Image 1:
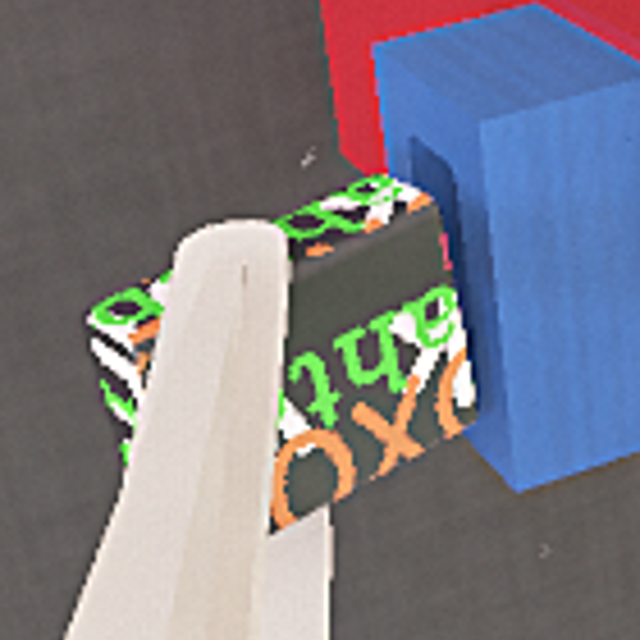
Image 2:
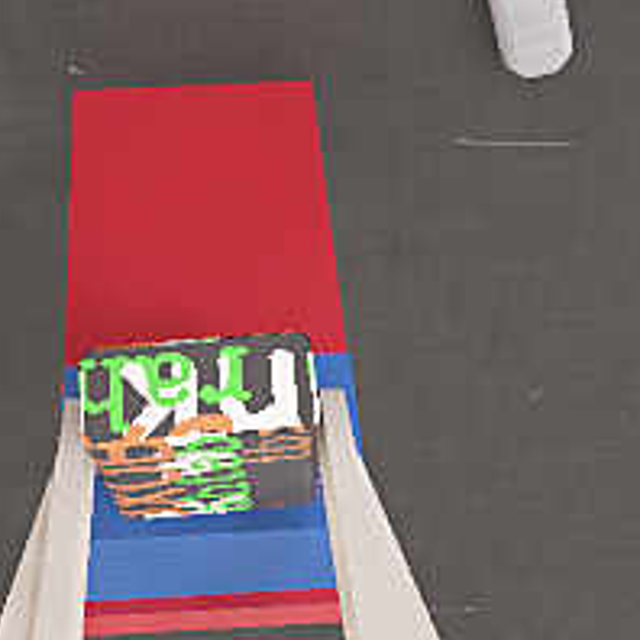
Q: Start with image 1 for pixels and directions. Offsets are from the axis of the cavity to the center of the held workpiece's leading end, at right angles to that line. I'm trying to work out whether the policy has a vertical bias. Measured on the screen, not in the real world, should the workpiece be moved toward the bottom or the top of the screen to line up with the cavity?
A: Top

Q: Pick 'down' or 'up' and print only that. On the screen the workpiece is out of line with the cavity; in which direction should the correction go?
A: up

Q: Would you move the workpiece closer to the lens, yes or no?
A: No

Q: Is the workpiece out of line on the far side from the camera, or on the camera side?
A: On the camera side, 6 mm.

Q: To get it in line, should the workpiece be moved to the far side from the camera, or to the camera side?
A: To the far side from the camera, 6 mm.

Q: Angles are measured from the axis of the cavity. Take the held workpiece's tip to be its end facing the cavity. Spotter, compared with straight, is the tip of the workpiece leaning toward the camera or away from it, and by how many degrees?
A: Away from the camera, 9°

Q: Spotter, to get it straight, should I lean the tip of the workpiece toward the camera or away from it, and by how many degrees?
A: Toward the camera, 9°

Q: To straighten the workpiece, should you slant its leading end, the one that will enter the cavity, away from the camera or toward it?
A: toward

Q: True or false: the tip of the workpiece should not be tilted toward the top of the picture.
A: True

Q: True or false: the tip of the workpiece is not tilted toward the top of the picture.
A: False

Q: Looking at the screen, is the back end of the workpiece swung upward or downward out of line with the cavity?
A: downward
